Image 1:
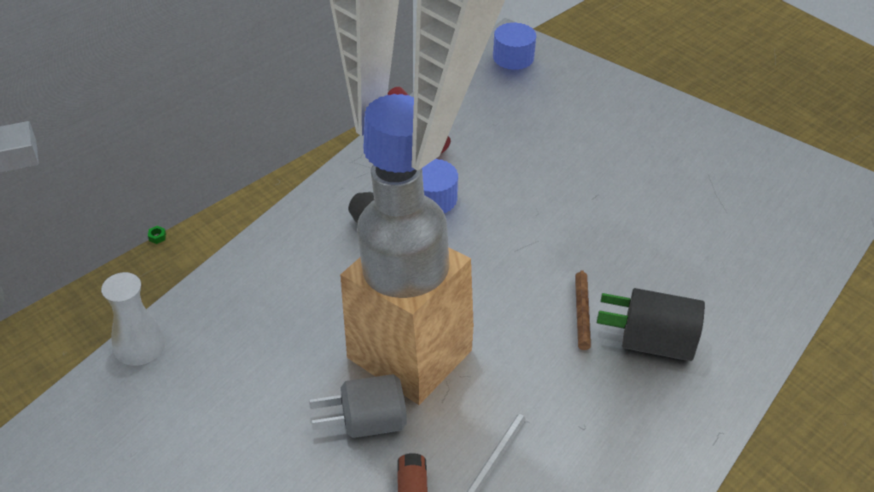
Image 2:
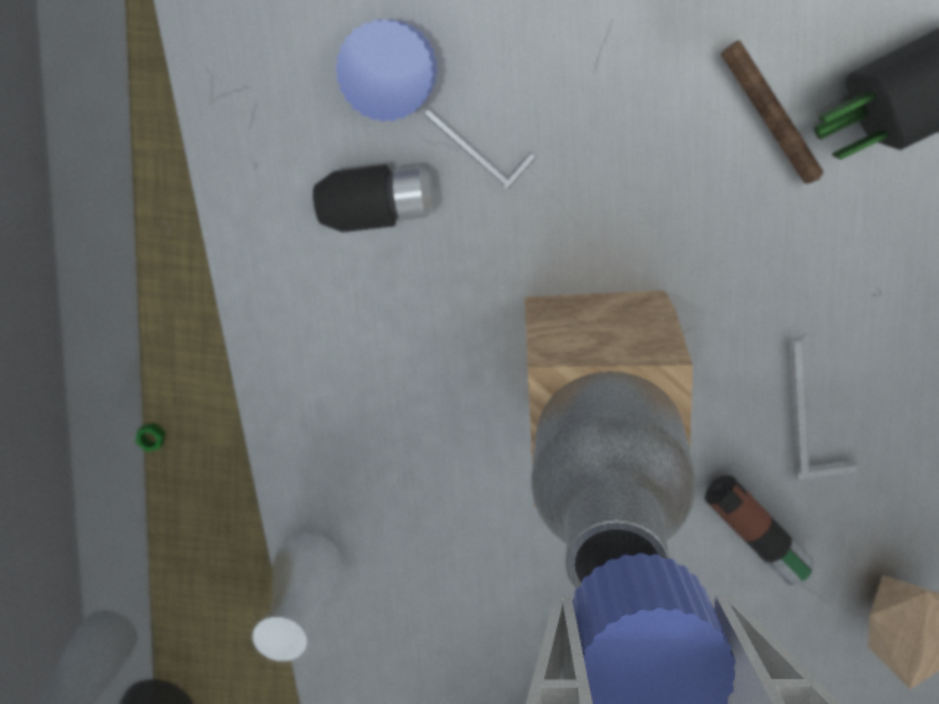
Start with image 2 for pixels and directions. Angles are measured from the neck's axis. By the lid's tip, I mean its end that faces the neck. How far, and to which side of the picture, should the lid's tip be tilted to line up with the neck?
7° to the right

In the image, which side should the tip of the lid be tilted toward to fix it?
Right

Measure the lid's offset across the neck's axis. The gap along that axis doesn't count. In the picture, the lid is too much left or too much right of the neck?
Too much right

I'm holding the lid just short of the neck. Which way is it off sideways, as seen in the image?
Right.

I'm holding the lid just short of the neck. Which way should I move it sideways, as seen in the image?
Left.

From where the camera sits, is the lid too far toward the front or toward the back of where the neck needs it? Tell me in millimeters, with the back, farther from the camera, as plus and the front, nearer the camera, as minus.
+2.9 mm

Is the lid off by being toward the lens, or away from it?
Away from the lens, 2.9 mm.

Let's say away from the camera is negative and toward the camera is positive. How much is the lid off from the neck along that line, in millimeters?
-2.9 mm

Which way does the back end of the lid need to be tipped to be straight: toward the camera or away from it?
The back end needs to be tipped away from the camera.

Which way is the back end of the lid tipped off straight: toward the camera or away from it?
The back end is tipped toward the camera.
